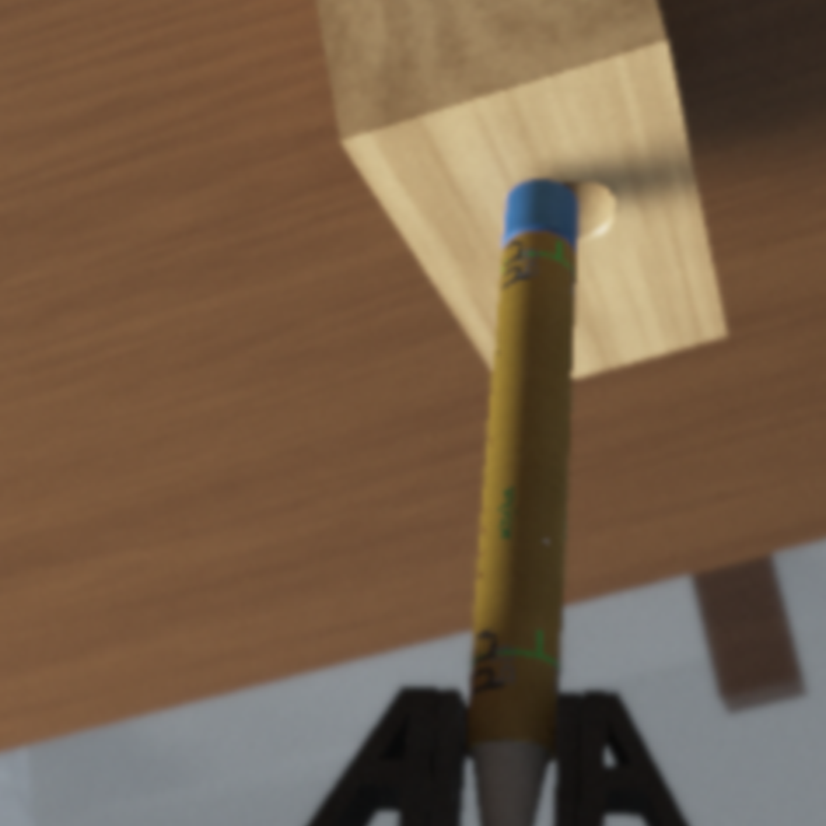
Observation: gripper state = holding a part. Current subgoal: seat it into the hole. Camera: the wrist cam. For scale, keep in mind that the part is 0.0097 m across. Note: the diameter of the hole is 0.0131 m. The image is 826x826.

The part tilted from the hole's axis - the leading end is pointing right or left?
right
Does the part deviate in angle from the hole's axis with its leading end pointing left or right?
right
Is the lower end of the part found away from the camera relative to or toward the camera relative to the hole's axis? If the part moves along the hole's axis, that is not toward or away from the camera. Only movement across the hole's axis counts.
toward
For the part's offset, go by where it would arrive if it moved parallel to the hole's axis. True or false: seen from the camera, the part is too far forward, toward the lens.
True
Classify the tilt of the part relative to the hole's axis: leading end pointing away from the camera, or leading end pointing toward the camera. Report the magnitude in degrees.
away, 11°
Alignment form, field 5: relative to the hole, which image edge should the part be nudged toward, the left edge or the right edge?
Right edge
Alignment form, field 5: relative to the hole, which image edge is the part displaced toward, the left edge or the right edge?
Left edge
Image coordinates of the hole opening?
x=567, y=215
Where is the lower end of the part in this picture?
x=543, y=201
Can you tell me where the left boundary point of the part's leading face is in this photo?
x=514, y=203
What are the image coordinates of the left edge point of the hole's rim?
x=521, y=226
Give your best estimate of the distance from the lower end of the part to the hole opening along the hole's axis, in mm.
1.2 mm
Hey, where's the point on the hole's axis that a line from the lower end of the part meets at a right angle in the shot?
x=569, y=223
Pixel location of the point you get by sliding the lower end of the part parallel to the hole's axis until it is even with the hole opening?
x=541, y=193
